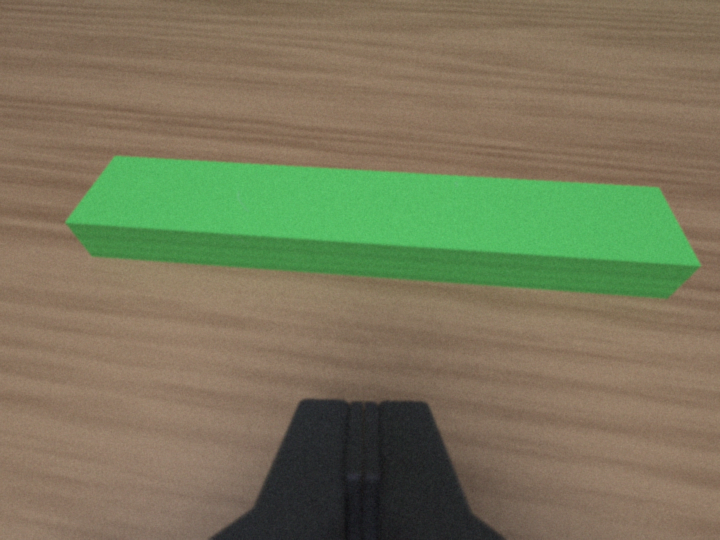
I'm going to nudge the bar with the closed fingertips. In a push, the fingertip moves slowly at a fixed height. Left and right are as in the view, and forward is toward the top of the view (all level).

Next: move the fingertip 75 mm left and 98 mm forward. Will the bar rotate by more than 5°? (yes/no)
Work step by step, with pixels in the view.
The push goes from (363, 443) to (140, 140).
In the view, it goes mostly up.
The center of mass is at (372, 222).
The push's line passes left of the center of mass.
Pushing up, left of the center of mass, turns it clockwise.
Answer: yes

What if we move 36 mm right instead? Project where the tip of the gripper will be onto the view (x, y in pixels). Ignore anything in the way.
(550, 443)

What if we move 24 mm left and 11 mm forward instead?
(245, 387)
